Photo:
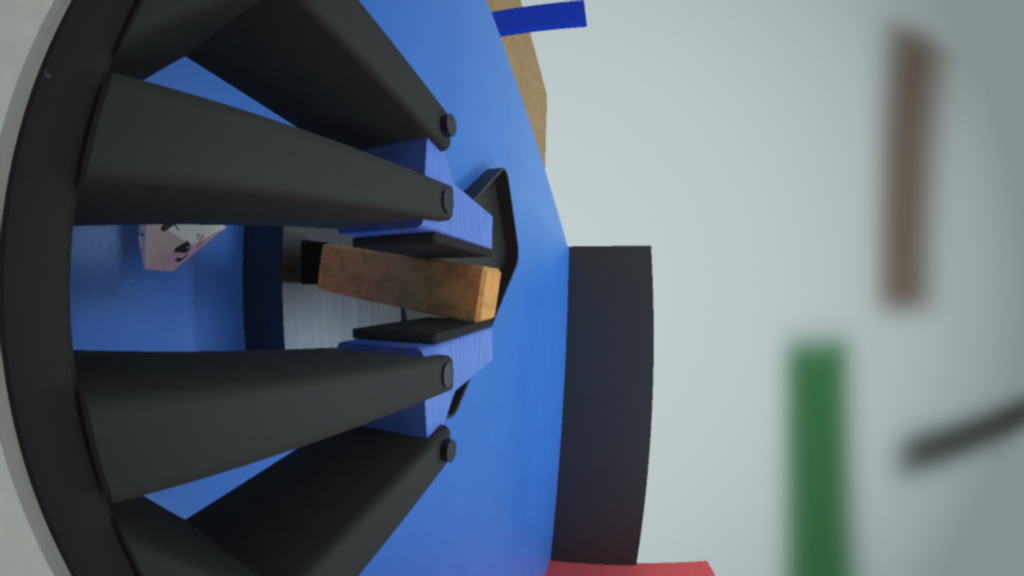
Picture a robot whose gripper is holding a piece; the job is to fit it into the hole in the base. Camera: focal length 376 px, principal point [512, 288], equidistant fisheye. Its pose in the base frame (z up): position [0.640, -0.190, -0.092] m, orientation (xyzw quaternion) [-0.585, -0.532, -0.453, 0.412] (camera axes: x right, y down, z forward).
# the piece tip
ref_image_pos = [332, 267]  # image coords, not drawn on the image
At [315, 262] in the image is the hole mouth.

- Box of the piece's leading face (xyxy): [317, 246, 346, 286]
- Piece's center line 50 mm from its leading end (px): [477, 292]
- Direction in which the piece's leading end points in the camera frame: [-0.96, -0.16, 0.24]
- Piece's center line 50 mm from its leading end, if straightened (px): [479, 262]
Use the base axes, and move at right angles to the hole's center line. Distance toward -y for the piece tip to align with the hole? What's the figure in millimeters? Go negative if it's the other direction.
-0.7
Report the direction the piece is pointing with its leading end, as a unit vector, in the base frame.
[-0.16, 0.01, -0.99]
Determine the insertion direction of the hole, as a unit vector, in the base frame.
[0.00, 0.00, -1.00]
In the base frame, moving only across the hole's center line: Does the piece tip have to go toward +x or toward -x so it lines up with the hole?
-x
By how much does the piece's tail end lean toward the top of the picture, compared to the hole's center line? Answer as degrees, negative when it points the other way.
-9
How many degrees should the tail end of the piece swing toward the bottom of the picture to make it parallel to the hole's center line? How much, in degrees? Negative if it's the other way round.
-9
